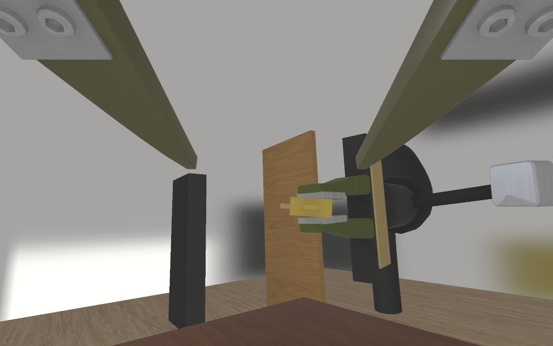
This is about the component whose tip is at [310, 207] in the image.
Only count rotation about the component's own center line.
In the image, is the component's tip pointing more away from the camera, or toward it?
toward
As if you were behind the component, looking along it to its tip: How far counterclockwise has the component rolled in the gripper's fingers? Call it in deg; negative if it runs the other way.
6
